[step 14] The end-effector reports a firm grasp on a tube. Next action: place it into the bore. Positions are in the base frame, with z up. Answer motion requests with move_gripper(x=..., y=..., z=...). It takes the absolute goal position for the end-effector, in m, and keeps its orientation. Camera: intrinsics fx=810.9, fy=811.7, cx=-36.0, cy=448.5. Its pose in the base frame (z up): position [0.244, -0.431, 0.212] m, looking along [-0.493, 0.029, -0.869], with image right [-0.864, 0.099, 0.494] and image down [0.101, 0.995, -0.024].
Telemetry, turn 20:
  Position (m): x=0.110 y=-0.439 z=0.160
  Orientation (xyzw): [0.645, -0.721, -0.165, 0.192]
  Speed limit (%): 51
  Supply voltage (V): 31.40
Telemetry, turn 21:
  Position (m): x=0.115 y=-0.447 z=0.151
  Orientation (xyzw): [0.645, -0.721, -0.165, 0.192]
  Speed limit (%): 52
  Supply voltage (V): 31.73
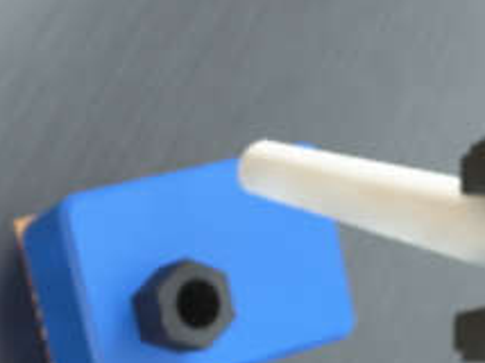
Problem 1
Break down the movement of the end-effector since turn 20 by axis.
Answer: x=0.005 y=-0.008 z=-0.009

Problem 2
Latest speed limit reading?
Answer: 52%

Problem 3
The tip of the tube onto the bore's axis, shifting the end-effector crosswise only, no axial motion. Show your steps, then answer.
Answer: Now at x=0.115 y=-0.447 z=0.151
Move by x=0.011 y=0.028 z=-0.004
x: 0.115 + 0.011 = 0.126
y: -0.447 + 0.028 = -0.419
z: 0.151 - 0.004 = 0.147
=> move_gripper(x=0.126, y=-0.419, z=0.147)
